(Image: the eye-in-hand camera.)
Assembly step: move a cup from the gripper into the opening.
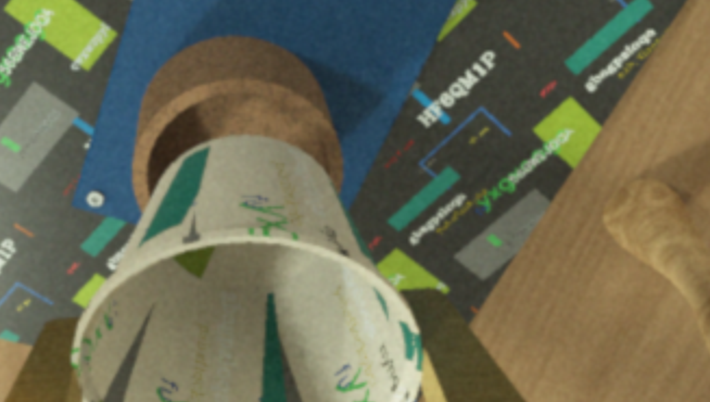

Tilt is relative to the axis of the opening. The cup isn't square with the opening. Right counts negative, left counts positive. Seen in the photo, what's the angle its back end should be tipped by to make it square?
-3°
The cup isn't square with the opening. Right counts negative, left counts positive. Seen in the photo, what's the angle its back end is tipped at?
3°
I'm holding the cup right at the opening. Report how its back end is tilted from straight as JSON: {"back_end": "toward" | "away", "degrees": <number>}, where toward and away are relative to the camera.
{"back_end": "away", "degrees": 2}
